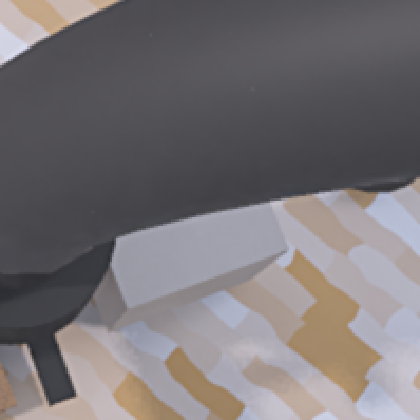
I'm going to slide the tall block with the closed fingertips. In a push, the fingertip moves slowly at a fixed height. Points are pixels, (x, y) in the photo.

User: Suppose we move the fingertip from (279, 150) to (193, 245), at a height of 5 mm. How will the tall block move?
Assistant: It slides along with almost no turn.
